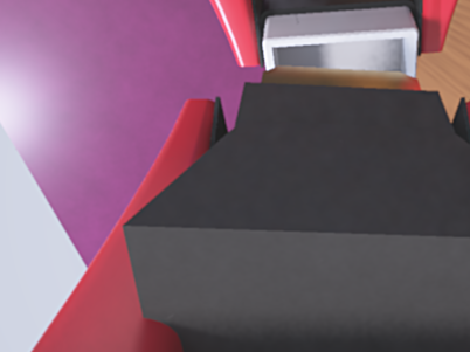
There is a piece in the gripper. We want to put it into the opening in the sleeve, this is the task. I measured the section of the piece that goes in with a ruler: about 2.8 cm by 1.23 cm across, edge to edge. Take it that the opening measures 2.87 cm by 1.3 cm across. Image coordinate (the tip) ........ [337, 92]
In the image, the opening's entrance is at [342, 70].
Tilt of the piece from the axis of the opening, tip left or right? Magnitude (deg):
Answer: 0.5° right
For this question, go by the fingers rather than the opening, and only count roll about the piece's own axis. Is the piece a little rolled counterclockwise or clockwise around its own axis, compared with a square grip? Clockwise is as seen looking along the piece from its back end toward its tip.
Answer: clockwise
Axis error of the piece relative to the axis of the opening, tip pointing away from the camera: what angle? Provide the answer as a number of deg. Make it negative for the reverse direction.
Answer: 2.6
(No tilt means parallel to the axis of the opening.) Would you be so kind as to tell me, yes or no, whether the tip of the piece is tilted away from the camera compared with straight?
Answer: Yes
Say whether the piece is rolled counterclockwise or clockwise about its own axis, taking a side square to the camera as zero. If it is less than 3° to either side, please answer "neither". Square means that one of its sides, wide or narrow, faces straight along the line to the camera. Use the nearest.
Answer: clockwise
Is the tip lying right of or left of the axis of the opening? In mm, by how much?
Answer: 1 mm left
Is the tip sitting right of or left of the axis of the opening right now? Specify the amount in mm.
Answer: 1 mm left
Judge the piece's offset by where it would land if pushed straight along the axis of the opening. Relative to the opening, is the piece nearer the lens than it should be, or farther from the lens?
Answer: Nearer
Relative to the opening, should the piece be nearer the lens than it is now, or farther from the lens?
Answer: Farther
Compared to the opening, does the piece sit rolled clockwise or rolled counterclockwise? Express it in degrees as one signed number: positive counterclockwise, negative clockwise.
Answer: -7.0
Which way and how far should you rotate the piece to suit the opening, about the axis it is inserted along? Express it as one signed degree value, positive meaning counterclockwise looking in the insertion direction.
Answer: +7.0°
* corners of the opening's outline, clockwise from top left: [271, 46], [410, 37], [407, 92], [278, 101]
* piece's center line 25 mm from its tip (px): [342, 166]
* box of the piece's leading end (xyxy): [278, 65, 399, 117]
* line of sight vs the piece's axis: 27.5°
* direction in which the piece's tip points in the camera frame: [-0.01, -0.61, 0.79]
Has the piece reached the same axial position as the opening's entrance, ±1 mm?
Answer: no
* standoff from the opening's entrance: 12 mm
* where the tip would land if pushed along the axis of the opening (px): [334, 63]
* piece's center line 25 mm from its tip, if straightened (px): [344, 172]
